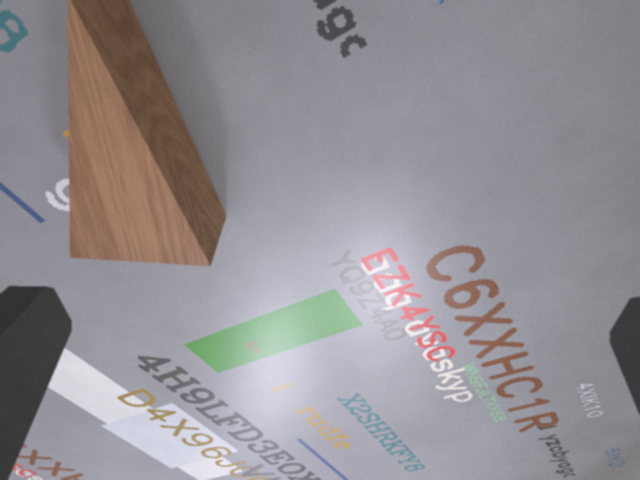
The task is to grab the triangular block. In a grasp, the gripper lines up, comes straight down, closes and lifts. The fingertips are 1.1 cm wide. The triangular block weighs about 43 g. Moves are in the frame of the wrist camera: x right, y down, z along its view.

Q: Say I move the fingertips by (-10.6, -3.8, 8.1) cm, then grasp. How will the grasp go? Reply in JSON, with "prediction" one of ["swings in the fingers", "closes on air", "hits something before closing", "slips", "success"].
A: {"prediction": "hits something before closing"}
